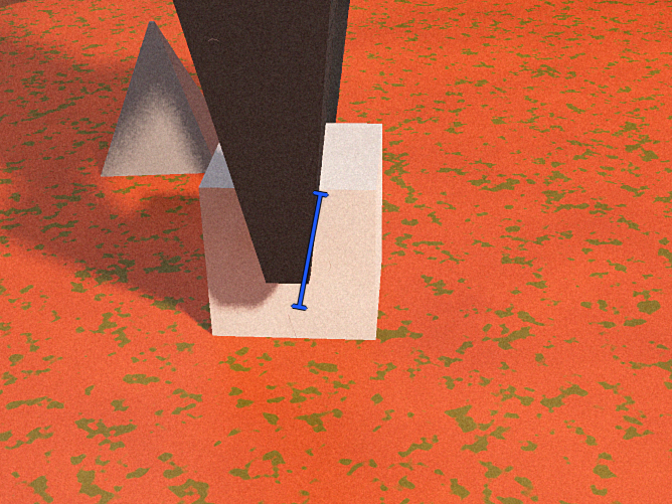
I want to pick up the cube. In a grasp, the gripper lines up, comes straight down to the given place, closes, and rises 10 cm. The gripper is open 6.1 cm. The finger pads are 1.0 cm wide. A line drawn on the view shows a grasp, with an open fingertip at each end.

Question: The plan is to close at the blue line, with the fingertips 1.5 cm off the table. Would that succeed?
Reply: Yes.
